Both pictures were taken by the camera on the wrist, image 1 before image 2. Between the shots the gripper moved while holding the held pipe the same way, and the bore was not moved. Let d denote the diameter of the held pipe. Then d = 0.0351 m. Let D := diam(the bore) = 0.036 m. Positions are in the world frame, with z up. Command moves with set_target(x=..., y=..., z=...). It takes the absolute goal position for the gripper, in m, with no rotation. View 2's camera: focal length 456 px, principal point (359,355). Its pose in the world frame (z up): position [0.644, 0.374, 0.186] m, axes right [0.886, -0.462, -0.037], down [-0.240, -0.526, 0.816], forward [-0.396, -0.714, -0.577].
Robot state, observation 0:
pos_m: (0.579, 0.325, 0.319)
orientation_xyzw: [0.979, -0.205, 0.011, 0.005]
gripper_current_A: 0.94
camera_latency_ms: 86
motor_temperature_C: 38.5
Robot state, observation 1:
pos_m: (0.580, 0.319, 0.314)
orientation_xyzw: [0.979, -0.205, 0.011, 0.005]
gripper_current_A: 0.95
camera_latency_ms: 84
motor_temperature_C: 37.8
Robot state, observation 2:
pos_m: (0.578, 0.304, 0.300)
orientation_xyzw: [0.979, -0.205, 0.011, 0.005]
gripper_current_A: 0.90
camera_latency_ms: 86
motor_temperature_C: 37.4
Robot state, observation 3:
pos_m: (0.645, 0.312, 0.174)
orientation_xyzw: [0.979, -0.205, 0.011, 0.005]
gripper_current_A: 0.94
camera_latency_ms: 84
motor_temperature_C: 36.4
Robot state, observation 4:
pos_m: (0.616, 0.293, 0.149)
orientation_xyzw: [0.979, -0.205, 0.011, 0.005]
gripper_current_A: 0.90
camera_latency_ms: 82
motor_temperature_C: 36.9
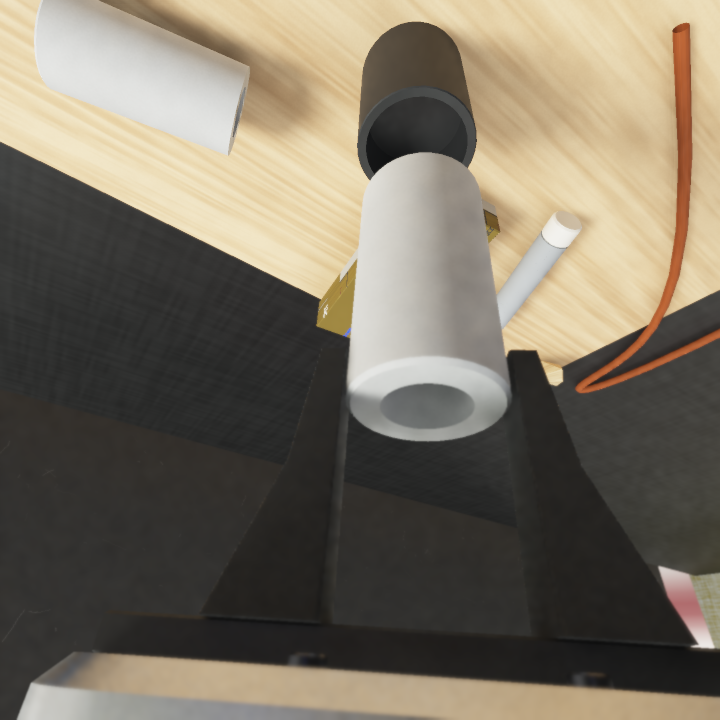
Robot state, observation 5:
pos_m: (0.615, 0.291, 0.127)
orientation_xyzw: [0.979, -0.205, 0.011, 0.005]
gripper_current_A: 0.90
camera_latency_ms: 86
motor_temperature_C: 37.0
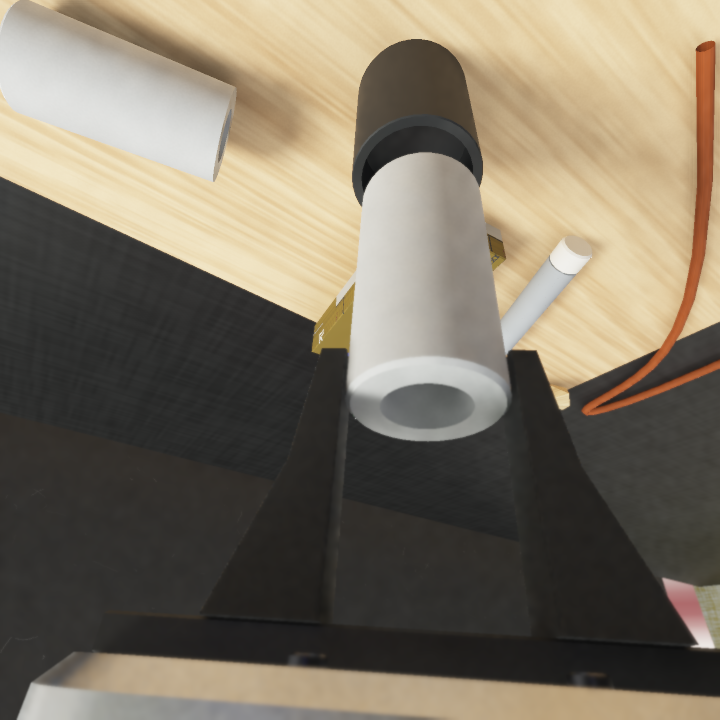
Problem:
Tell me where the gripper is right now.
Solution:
(0.615, 0.291, 0.127)
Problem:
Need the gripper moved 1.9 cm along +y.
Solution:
set_target(x=0.615, y=0.310, z=0.127)
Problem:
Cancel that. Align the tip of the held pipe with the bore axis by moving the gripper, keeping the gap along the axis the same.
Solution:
set_target(x=0.614, y=0.289, z=0.127)
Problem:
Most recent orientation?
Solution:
[0.979, -0.205, 0.011, 0.005]
